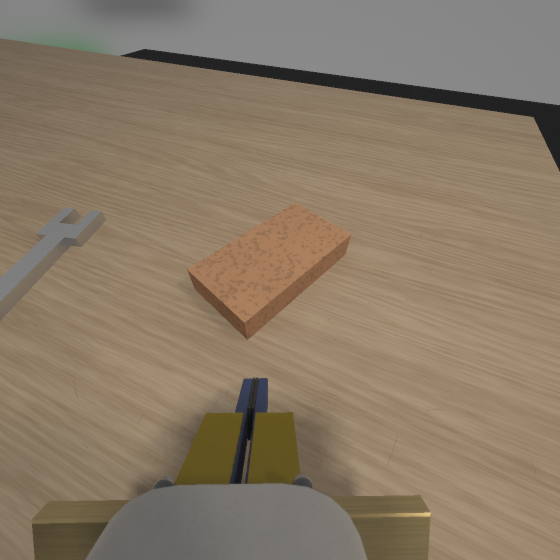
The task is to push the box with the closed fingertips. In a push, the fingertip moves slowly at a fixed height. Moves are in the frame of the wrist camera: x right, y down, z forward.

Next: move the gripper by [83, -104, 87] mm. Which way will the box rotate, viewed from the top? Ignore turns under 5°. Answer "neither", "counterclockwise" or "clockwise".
neither
